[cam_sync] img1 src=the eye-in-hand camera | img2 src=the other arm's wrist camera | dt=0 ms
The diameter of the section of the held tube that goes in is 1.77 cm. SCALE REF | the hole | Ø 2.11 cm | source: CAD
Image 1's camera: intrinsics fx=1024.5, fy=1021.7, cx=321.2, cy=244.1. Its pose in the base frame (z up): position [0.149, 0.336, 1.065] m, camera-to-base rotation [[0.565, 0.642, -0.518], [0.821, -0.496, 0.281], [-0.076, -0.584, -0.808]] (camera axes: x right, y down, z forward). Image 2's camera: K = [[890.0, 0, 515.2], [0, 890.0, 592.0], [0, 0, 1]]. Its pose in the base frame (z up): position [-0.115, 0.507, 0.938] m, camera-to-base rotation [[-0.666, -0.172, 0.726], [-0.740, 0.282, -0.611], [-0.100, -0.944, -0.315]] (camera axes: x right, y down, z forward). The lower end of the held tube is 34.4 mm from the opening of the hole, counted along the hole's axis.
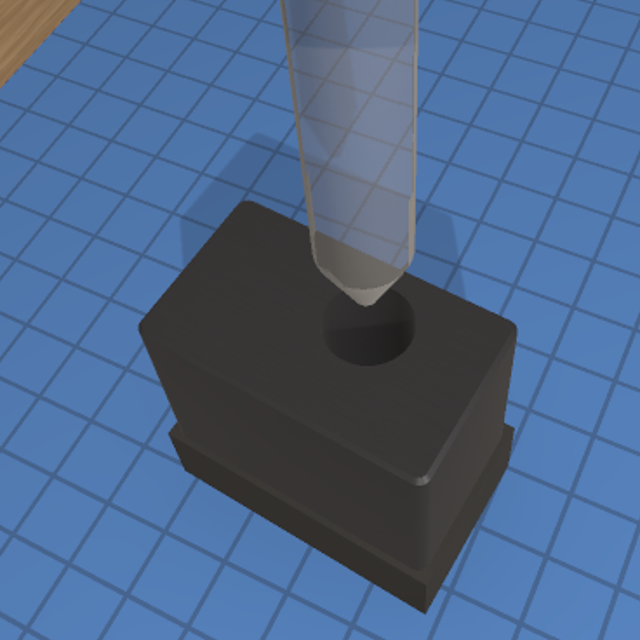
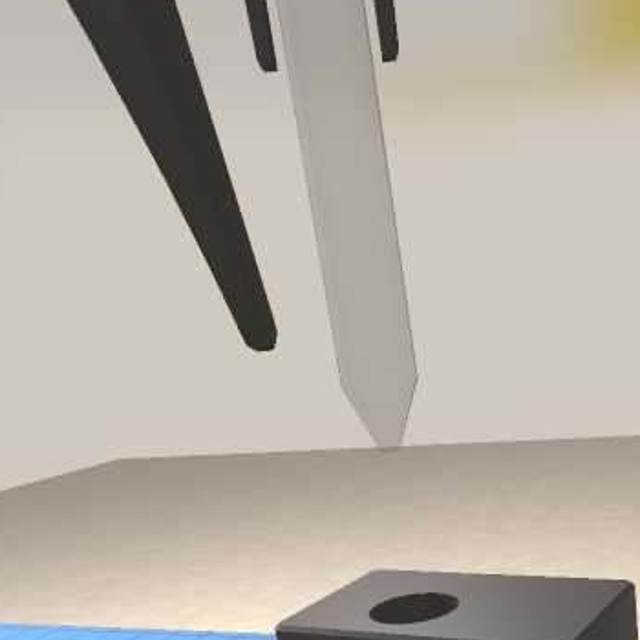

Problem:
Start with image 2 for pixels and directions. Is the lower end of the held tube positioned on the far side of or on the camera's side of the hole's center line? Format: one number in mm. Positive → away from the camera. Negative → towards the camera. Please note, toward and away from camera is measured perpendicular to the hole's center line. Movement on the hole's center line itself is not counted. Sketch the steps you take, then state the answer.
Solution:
Image 2: bottom at (390, 450), hole at (414, 607)
Image 1: bottom at (366, 295), hole at (368, 323)
Let g be the gap along the axis, d the offset away from image 2's camera, and s the offset to the right in image 2
s ≈ -0.2 mm
In image 2 it looks 37.3 mm out along the axis: 0.95 g + 0.32 d = 37.3
In image 1 it looks 5.2 mm out along the axis: 0.52 g - 0.85 d + 0.01 s = 5.2
Solving: g = 34.3 mm, d = 14.8 mm
So: +14.8

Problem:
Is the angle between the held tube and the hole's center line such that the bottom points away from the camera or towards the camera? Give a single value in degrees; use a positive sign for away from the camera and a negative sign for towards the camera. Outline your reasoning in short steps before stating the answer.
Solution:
If it were straight, the held tube would be seen about 82° from end-on
It's seen about 82° from end-on
Its top leans 82 - 82 = 0°
So: 0
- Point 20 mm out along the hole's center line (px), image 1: (364, 273)
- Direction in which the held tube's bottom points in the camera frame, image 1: [0.07, 0.58, 0.81]
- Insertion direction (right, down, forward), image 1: [0.08, 0.58, 0.81]
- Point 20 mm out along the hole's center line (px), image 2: (401, 524)
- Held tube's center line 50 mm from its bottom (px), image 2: (354, 223)
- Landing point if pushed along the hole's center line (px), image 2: (410, 589)
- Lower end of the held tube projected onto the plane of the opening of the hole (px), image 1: (372, 383)

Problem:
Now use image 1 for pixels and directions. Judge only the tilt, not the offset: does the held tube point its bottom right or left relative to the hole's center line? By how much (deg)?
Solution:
Left, 1°

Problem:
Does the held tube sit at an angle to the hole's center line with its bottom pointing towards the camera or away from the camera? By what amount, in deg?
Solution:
Away, 1°
